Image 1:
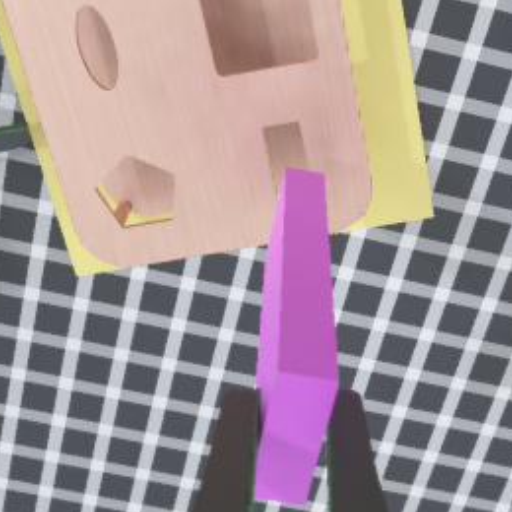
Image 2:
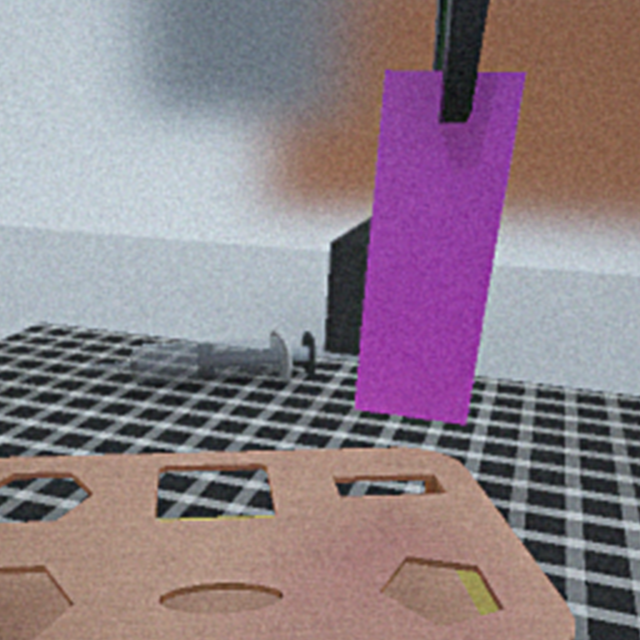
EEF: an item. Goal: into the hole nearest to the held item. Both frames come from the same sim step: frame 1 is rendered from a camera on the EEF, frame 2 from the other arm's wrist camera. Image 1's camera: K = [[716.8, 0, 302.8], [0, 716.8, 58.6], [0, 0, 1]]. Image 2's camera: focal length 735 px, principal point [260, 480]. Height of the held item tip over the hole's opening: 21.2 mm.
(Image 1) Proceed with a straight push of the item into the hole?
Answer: No. Turn the item 23 deg anticlockwise, as seen from its rear end. Shift the item 2 mm to the left and 4 mm nearer to the camera. Then push it straight in.
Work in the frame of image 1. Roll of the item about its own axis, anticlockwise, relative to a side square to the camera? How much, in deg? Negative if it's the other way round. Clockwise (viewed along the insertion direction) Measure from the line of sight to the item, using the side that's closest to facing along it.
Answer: -11
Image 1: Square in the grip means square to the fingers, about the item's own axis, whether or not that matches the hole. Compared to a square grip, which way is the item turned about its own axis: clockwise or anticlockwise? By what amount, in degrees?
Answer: clockwise, 12 deg
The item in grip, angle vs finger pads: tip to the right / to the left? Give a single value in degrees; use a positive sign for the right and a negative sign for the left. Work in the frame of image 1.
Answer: 0
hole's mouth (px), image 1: [289, 167]
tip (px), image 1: [294, 215]
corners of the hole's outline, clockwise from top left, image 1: [261, 127], [299, 120], [316, 206], [280, 212]
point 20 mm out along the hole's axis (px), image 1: [288, 200]
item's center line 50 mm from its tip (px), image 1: [292, 341]
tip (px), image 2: [411, 409]
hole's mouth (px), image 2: [388, 485]
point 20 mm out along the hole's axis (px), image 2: [396, 415]
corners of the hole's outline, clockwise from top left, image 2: [332, 476], [434, 473], [447, 493], [339, 496]
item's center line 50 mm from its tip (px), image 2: [439, 200]
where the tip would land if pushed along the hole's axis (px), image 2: [403, 482]
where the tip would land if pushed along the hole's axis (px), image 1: [295, 179]
